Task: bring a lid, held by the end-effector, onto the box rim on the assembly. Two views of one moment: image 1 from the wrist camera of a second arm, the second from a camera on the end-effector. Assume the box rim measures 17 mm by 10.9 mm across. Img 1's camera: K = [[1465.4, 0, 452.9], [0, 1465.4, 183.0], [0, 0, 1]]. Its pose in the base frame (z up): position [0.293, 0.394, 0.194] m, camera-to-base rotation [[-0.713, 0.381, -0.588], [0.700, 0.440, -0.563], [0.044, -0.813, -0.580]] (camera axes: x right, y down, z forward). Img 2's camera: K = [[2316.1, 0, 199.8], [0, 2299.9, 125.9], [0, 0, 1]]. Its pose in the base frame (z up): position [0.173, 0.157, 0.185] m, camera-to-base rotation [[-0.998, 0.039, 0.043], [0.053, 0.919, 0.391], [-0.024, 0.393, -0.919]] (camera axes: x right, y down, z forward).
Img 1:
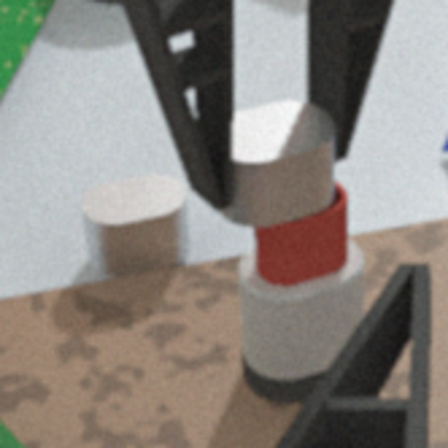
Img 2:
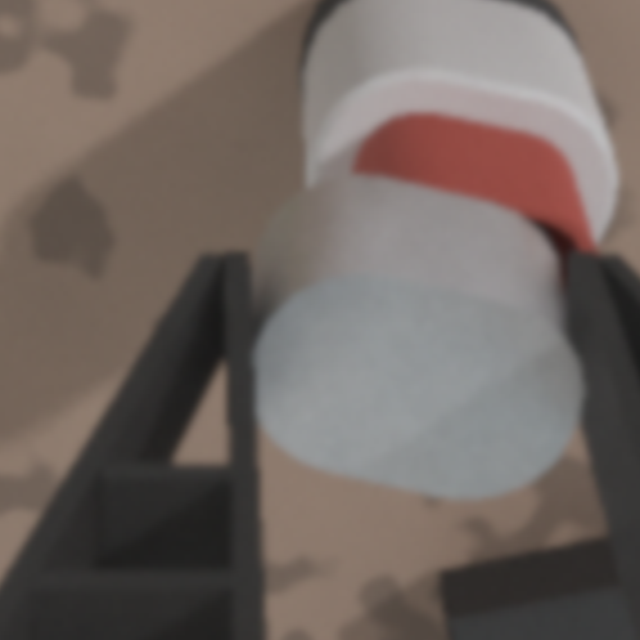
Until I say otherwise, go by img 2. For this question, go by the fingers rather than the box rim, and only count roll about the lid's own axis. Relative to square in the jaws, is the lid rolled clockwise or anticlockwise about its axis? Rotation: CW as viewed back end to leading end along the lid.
clockwise
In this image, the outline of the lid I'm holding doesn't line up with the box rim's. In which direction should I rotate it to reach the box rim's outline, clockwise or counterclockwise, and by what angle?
Counterclockwise, 2°.
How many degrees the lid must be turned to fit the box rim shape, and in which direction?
2° counterclockwise
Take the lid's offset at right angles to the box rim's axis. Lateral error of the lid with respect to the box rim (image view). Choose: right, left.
Left
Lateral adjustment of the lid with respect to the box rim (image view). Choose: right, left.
Right
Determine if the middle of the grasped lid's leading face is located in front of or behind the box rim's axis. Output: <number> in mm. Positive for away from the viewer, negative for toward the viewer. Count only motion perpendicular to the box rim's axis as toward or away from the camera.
-1
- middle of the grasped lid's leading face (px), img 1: (274, 196)
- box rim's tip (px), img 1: (300, 199)
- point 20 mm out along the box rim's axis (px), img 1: (298, 104)
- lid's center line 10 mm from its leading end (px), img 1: (273, 150)
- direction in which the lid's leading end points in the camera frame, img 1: [-0.06, 0.79, 0.61]
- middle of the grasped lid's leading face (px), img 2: (405, 281)
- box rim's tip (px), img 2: (479, 271)
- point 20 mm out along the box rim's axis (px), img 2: (507, 416)
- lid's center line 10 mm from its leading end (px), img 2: (413, 356)
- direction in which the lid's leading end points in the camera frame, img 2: [0.03, -0.42, 0.91]
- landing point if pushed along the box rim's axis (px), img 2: (403, 263)
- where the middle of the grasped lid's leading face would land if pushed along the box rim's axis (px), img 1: (274, 209)
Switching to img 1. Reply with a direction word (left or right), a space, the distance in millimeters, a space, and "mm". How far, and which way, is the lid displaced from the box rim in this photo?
left 5 mm
